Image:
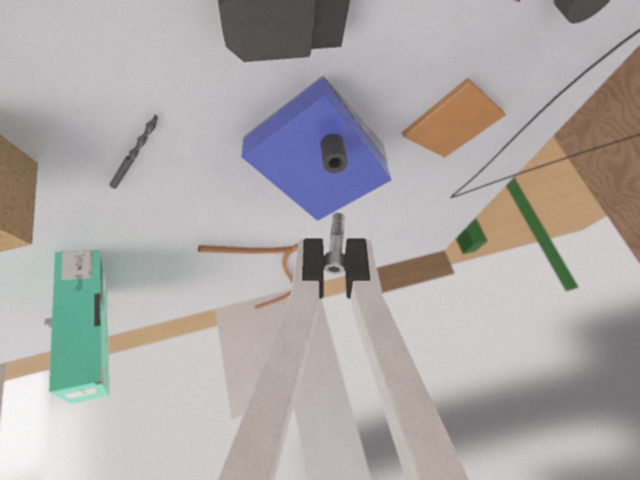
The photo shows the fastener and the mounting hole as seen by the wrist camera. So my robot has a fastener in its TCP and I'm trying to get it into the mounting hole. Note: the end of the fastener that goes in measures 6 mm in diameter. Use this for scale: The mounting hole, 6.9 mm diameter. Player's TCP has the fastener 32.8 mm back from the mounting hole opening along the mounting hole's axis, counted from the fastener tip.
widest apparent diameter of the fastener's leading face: 13 px
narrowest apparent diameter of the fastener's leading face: 8 px
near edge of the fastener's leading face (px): [337, 211]
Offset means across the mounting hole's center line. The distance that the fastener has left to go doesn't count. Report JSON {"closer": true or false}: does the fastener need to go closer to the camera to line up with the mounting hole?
{"closer": true}
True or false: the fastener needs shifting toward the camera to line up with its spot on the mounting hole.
True
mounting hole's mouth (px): [335, 163]
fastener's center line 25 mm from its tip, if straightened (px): [345, 261]
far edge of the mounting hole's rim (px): [336, 168]
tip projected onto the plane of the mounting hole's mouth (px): [331, 168]
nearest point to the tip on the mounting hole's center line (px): [343, 210]
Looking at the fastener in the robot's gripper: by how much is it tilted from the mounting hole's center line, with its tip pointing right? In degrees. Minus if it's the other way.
10
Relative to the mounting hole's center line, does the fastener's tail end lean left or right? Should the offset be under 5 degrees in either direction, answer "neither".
left
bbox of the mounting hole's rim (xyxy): [328, 158, 342, 168]
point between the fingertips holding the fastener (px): [334, 248]
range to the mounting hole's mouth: 17.5 cm
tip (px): [338, 216]
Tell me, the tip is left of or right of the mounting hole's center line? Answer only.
left
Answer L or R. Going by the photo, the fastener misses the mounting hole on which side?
L
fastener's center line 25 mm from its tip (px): [334, 262]
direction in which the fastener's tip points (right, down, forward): [0.10, -0.81, 0.58]
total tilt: 11 degrees
